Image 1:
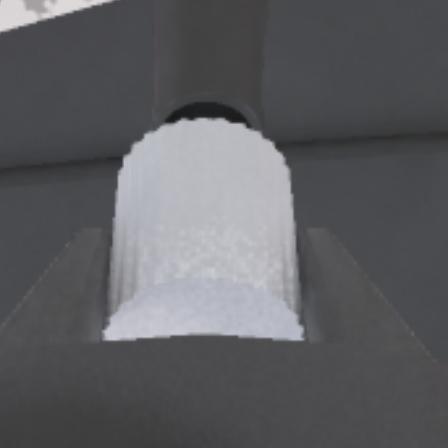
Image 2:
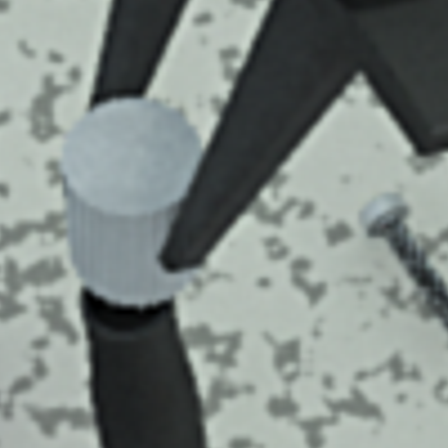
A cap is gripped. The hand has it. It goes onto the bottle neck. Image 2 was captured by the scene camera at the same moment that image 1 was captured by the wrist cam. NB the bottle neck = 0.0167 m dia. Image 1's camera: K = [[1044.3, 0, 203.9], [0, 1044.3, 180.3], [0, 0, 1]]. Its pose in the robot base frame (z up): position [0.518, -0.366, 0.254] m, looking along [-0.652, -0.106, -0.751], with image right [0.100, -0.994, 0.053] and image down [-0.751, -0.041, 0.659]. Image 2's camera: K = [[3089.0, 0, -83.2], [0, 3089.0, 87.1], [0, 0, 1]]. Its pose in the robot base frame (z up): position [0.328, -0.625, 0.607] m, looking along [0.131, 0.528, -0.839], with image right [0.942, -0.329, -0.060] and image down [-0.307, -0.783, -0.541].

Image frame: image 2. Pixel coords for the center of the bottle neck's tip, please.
[126, 297]

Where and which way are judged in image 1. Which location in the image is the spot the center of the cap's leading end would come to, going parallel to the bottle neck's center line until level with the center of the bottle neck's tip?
[206, 118]

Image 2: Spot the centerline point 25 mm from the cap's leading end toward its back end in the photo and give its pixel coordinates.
[132, 165]

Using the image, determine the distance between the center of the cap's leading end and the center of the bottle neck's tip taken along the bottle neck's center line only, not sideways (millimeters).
14 mm

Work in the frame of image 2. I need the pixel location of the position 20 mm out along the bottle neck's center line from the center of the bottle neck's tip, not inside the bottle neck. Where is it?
[114, 236]

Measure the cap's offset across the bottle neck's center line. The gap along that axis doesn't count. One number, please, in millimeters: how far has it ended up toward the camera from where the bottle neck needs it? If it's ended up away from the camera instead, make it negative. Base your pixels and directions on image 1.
+4 mm

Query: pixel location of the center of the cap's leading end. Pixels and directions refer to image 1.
[204, 185]

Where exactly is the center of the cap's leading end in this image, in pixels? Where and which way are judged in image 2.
[137, 247]

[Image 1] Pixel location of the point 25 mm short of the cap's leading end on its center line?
[204, 326]

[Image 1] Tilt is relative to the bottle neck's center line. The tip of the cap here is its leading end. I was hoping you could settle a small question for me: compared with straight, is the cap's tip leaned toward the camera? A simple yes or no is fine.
No

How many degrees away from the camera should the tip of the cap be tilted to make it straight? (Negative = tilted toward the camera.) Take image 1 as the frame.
-4°

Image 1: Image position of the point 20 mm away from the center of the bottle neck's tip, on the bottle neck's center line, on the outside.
[203, 237]

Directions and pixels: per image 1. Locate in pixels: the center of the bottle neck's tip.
[206, 136]

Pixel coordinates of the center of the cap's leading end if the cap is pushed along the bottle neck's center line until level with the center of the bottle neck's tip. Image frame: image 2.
[144, 288]

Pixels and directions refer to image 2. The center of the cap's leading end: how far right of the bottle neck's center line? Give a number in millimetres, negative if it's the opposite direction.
3

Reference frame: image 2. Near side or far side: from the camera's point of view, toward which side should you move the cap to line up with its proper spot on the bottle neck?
Near side

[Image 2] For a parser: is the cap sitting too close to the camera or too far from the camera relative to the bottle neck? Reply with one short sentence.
It is too far from the camera.

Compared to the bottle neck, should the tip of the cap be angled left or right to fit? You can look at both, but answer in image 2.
Right.

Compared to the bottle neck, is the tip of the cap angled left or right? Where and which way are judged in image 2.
Left.
